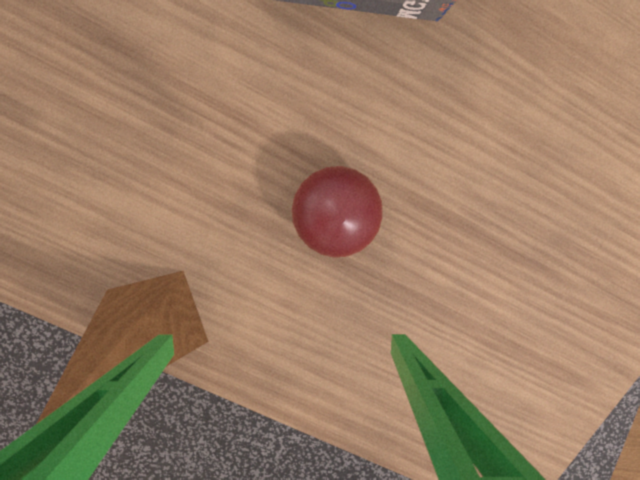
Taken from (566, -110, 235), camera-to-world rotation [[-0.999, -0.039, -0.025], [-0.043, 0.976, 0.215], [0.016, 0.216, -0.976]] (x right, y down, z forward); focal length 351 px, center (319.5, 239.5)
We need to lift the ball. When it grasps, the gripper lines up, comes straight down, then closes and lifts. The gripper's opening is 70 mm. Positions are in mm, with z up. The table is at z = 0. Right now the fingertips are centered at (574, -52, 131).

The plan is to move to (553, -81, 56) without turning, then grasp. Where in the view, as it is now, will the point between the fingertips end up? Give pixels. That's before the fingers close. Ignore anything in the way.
(338, 221)

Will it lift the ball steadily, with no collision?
No.

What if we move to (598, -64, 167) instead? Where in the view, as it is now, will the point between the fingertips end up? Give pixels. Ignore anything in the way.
(158, 376)

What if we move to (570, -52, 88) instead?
(300, 295)

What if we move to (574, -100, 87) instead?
(294, 186)

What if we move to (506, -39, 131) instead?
(485, 386)

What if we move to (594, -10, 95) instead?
(243, 388)

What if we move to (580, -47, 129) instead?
(265, 355)

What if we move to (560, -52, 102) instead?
(324, 309)
